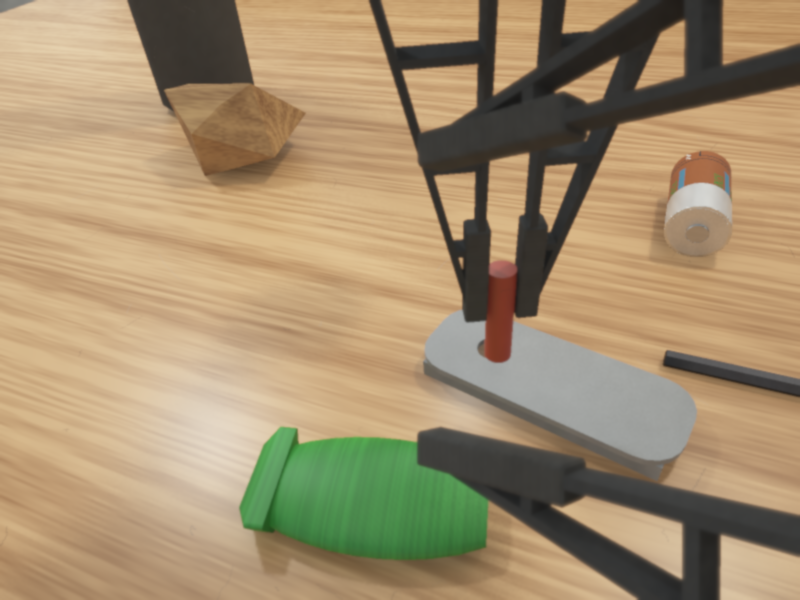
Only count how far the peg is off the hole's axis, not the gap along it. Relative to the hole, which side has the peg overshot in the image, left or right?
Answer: Right

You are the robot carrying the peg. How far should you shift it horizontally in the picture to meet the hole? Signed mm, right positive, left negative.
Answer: -2 mm

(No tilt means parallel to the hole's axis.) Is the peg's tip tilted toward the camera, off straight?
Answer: Yes.

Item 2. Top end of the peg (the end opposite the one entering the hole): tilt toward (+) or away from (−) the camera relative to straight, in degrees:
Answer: -2.0°

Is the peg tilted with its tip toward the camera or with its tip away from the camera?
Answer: It's tilted 2.0° with its tip toward the camera.

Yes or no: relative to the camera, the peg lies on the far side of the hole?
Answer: No
